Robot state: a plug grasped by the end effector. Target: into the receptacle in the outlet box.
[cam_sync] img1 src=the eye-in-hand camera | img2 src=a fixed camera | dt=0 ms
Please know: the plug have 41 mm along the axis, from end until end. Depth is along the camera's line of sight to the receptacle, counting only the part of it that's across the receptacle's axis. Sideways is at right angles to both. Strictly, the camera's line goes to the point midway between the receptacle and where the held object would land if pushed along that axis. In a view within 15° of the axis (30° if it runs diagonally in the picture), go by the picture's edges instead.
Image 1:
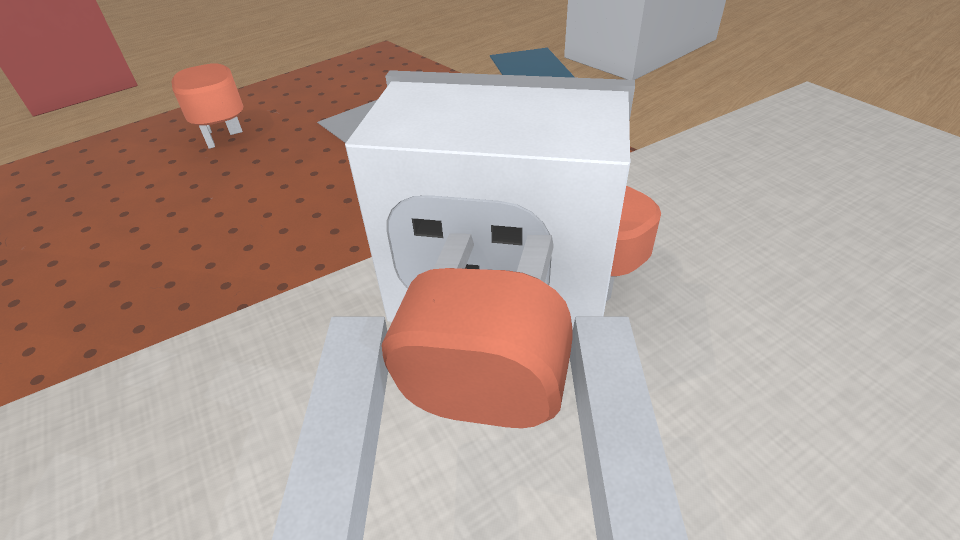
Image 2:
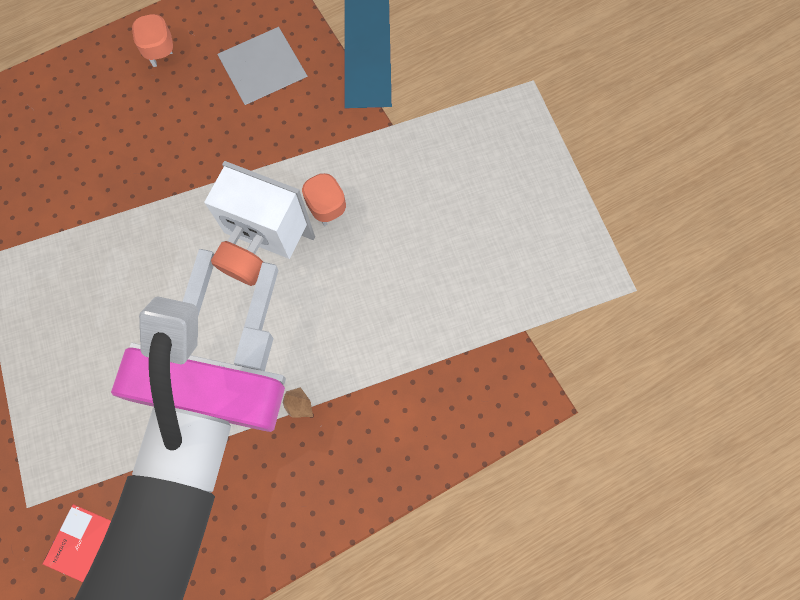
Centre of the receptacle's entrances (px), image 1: (468,258)
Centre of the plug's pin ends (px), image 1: (507,263)
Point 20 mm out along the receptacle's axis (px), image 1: (452,309)
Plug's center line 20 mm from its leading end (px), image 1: (489,319)
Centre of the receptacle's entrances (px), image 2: (244,230)
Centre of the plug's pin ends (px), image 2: (254,235)
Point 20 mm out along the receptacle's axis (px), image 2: (234,249)
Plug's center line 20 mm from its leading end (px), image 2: (243,254)
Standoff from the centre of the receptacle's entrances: 0.9 mm
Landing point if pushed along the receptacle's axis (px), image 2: (255,234)
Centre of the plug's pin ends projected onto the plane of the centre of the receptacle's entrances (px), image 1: (507,261)

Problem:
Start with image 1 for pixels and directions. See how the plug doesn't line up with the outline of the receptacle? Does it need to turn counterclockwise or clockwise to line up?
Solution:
clockwise

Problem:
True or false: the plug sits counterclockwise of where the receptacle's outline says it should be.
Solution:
True.

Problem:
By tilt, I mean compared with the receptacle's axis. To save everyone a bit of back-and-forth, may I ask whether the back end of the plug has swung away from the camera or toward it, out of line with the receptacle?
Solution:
Away

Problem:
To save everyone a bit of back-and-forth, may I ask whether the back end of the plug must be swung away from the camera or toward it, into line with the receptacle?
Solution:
Toward

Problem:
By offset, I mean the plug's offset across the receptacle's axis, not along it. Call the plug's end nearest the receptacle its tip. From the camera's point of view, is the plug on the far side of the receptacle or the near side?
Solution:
The near side

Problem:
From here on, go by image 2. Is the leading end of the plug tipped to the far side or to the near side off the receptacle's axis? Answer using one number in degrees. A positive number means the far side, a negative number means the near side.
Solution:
-5
